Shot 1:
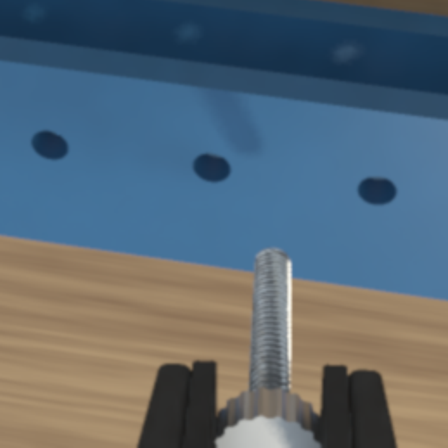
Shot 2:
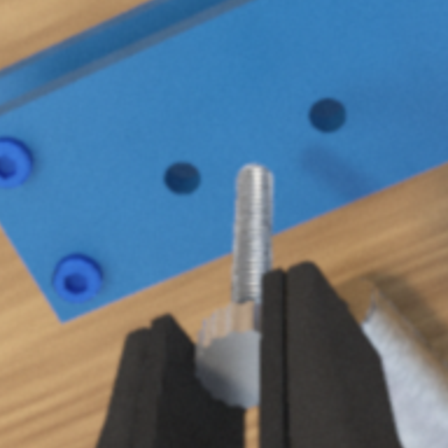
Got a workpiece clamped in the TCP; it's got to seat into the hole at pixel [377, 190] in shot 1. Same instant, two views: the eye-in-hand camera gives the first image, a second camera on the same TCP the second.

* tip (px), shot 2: [254, 177]
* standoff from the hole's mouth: 11 mm
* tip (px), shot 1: [272, 260]
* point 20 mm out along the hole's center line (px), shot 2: [168, 273]
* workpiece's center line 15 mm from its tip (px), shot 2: [252, 276]
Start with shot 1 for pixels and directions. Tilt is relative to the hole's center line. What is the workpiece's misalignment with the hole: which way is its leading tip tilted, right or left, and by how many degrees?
Left, 5 degrees
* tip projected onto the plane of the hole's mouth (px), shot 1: [283, 189]
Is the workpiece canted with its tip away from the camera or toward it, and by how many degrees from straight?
Tip away from the camera, 9°
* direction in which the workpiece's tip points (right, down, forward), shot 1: [0.03, -0.45, 0.89]
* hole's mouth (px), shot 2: [182, 178]
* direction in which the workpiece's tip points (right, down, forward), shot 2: [0.03, -0.45, 0.89]
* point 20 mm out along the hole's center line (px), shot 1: [370, 328]
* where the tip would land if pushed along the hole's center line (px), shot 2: [255, 131]
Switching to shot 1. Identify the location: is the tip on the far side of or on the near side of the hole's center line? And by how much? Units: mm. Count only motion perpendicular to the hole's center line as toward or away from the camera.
2 mm to the far side
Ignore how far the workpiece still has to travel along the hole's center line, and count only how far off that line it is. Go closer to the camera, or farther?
Closer.
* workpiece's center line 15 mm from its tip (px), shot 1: [270, 361]
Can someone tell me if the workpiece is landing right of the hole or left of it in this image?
It's landing left of it.
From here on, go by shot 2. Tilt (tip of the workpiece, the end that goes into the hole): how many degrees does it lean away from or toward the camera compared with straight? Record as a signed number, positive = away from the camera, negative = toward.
-10°
